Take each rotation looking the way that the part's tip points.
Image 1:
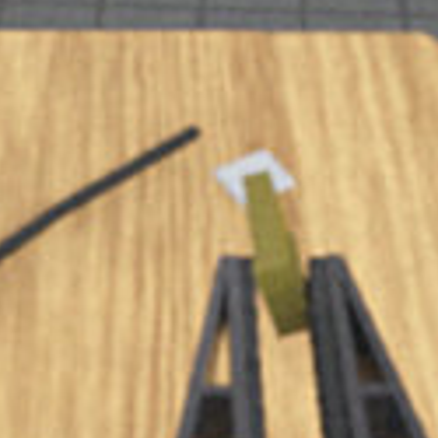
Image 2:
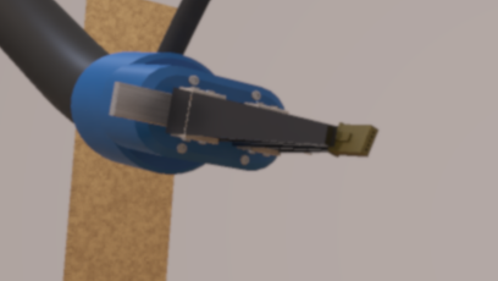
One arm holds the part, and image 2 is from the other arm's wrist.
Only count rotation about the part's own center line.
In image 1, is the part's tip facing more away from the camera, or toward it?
away

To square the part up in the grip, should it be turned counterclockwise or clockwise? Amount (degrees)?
clockwise, 17°
